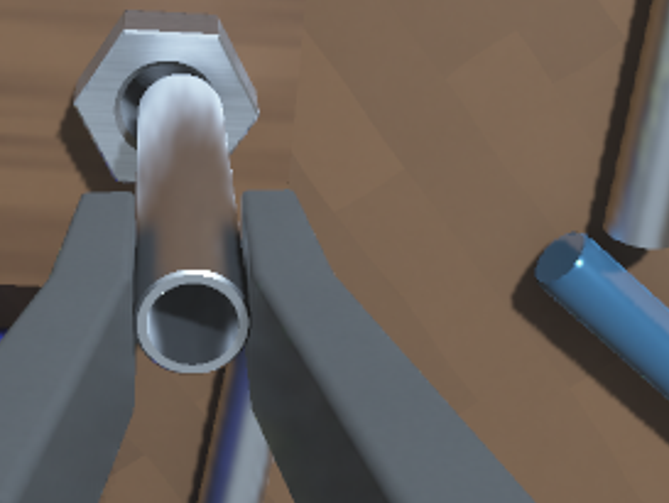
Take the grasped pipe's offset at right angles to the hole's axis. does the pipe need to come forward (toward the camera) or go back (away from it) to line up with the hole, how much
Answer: back, 0.7 mm

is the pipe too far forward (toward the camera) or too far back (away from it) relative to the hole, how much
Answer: too far forward, 0.7 mm

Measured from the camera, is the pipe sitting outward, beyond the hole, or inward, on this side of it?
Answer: Inward

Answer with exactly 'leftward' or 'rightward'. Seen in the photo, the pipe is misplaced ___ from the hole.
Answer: rightward

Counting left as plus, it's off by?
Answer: -1.8 mm

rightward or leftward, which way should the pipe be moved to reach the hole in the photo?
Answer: leftward
